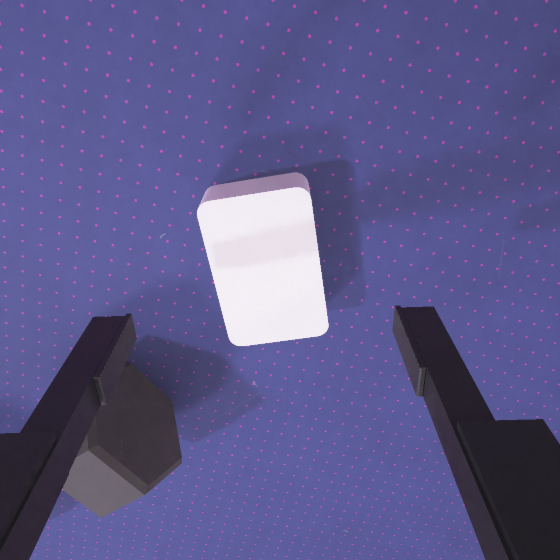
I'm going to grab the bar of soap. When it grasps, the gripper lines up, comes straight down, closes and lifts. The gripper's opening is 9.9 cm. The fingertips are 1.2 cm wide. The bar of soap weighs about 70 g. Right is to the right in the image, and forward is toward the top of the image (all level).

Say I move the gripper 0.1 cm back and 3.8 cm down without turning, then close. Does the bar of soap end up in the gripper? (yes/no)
no

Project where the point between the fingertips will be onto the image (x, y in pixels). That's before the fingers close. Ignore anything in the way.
(265, 277)

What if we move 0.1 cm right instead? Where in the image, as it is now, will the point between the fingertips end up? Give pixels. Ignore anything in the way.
(265, 321)

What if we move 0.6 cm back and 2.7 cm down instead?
(265, 298)

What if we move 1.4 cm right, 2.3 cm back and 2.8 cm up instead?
(301, 421)

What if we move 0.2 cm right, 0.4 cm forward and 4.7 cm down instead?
(270, 258)
